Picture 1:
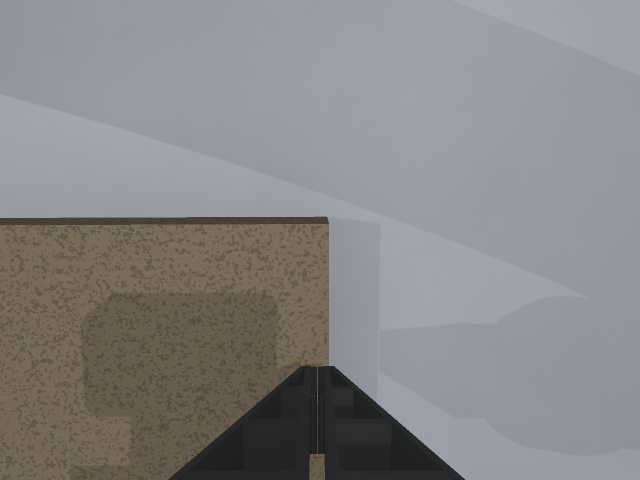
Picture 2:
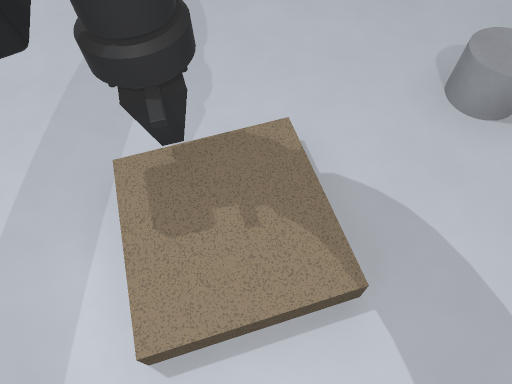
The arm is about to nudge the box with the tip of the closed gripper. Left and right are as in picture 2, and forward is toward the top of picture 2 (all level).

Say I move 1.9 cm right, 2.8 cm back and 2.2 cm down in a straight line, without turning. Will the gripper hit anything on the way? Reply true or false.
true
